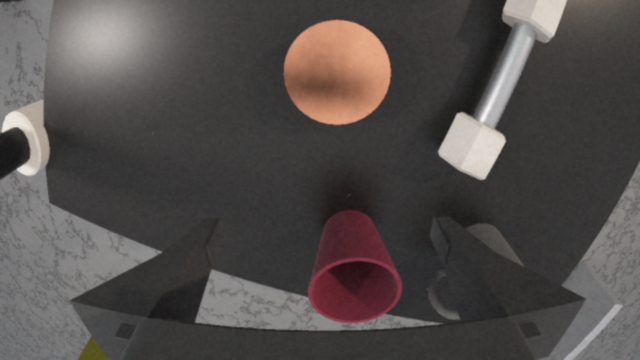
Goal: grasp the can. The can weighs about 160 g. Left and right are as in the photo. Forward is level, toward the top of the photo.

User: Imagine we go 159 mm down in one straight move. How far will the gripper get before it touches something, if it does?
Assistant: All the way
